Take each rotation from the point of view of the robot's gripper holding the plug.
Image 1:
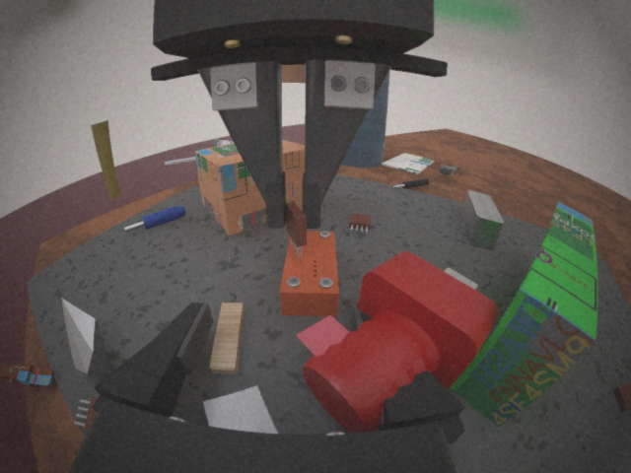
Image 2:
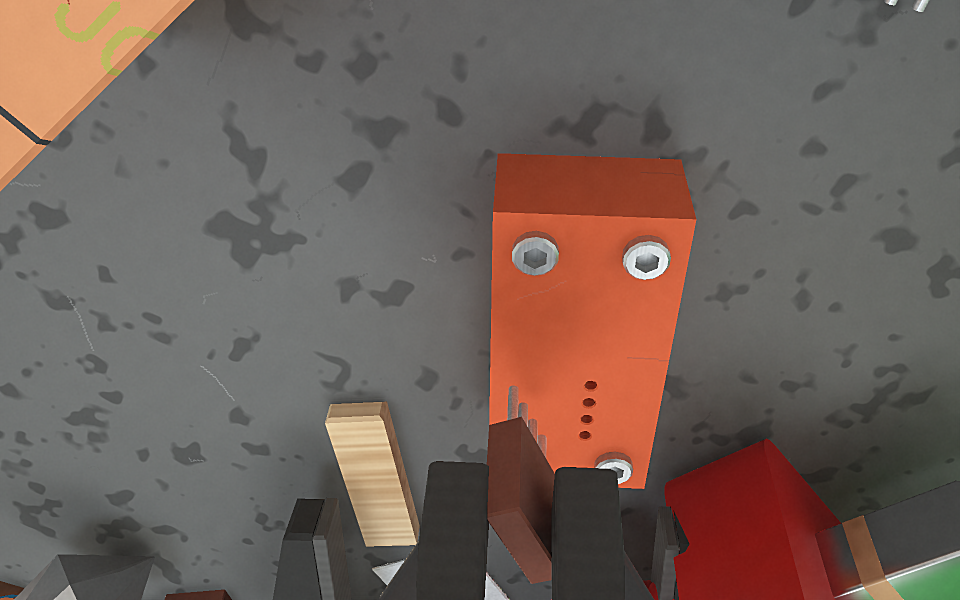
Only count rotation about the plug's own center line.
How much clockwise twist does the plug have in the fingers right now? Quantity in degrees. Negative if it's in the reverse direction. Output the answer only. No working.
-24
